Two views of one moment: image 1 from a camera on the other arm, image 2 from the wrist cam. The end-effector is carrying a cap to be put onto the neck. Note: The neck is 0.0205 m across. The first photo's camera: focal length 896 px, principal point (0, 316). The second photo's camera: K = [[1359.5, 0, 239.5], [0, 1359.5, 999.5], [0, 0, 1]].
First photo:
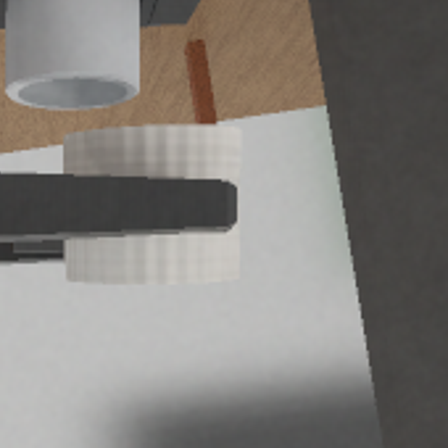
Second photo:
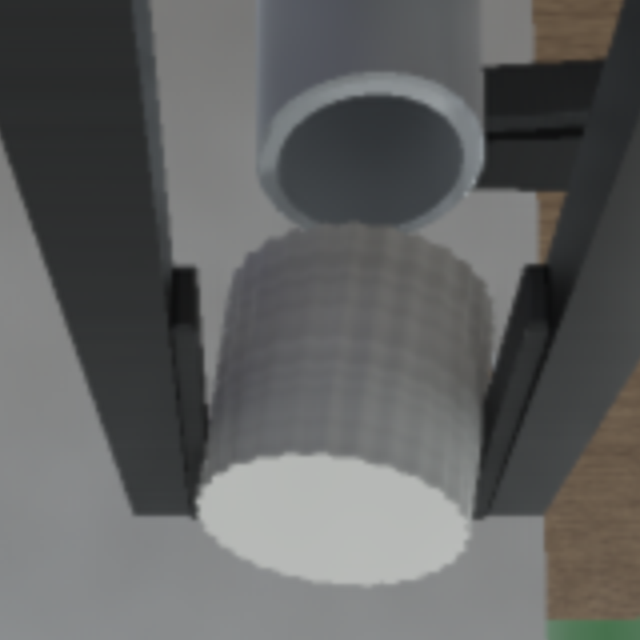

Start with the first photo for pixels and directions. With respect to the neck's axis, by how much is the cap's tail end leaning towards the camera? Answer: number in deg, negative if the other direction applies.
-8
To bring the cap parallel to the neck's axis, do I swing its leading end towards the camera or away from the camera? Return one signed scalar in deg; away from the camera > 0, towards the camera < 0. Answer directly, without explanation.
8
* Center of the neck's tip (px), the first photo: (72, 93)
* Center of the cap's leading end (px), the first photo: (150, 133)
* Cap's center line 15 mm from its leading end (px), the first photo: (150, 232)
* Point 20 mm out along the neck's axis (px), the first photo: (72, 224)
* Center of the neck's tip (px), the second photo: (369, 167)
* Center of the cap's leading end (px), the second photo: (360, 314)
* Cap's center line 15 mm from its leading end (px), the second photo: (341, 458)
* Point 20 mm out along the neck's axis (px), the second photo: (371, 374)
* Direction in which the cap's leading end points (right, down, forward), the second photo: [0.14, -0.98, 0.11]
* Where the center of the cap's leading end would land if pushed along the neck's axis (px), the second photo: (360, 254)
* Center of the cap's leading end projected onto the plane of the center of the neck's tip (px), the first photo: (150, 91)
